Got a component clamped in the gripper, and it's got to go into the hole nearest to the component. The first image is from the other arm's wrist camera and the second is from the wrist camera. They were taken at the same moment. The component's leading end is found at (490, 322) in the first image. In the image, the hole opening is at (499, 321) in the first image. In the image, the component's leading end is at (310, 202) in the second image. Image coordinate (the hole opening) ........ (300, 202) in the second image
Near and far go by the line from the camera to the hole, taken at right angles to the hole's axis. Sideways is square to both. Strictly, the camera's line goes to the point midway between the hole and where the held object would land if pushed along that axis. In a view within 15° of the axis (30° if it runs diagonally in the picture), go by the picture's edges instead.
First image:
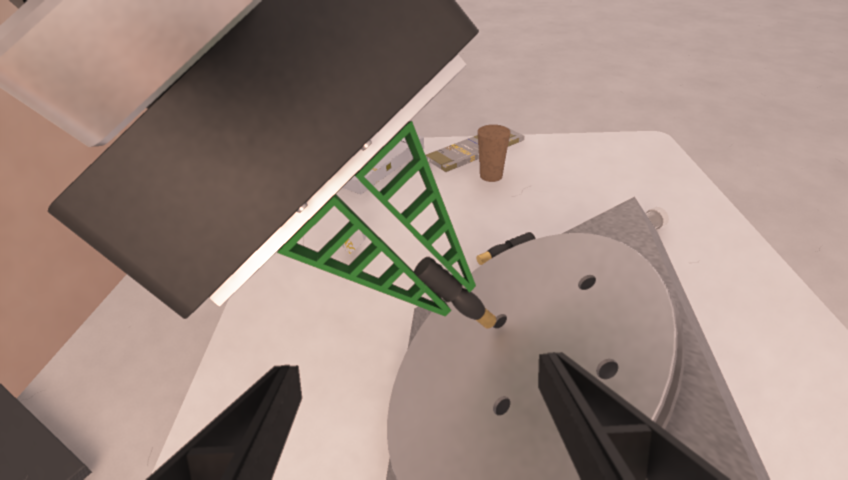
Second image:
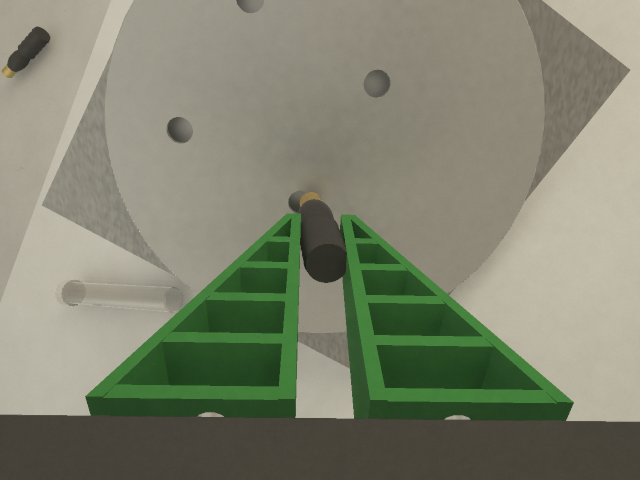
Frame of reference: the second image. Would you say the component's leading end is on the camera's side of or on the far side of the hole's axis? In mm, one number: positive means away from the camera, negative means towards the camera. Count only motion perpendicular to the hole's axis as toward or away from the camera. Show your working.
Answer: The second image: leading end at (310, 202), hole at (300, 202)
The first image: leading end at (490, 322), hole at (499, 321)
Let g be the gap along the axis, d the offset away from the second image's camera, and s the offset to the right in the second image
s ≈ 3.3 mm
In the second image it looks -0.2 mm out along the axis: 0.29 g + 0.96 d - 0.03 s = -0.2
In the first image it looks 2.5 mm out along the axis: 0.78 g + 0.62 d = 2.5
Solving: g = 4.3 mm, d = -1.4 mm
Answer: -1.4
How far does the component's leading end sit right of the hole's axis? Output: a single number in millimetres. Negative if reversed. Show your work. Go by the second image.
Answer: Leading end at (310, 202), hole at (300, 202)
Gap along the axis ≈ 4.3 mm
Pushed straight in, it lands at (310, 198)
Its miss has a component of 10.0 px right
Scale that way ≈ 3.02 px/mm
Offset = 10.0 / 3.02 = 3.3 mm
Answer: 3.3
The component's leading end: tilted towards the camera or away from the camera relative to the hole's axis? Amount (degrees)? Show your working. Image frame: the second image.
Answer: Leading end at (310, 202)
30 mm back along its center line: (320, 238)
If it were straight, that would be at (311, 234)
The difference has a component of 4.2 px away from the camera
At about 3.53 px/mm, that's 4.2 / 3.53 = 1.2 mm
Its rear end leans asin(1.2 / 30) = 2° that way, so its leading end points towards the camera
Answer: 2° towards
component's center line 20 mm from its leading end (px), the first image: (461, 298)
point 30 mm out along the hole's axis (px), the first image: (461, 282)
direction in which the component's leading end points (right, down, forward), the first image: [0.69, 0.60, 0.40]
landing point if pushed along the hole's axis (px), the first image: (495, 327)
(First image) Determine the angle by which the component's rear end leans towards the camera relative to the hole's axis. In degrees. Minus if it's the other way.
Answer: -2
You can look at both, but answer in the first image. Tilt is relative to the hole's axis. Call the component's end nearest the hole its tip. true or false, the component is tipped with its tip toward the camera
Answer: true
